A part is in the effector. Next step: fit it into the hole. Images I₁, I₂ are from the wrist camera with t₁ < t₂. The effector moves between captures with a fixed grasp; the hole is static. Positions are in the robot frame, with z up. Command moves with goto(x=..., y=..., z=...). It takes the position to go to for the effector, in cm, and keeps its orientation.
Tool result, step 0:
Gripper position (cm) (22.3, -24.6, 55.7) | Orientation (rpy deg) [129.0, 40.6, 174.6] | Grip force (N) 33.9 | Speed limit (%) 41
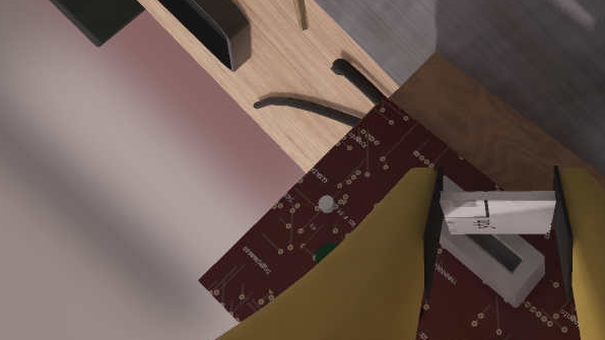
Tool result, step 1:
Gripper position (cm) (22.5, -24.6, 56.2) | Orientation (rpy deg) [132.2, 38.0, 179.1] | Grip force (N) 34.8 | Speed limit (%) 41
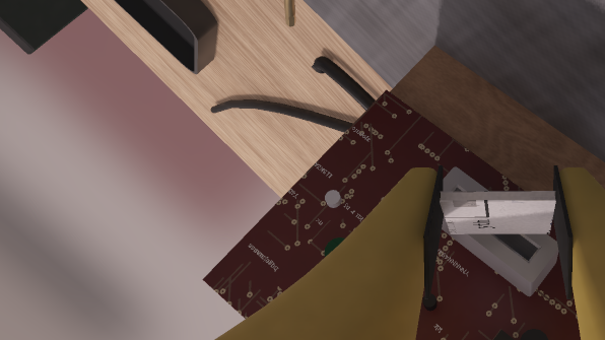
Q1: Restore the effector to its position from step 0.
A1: goto(x=22.3, y=-24.6, z=55.7)
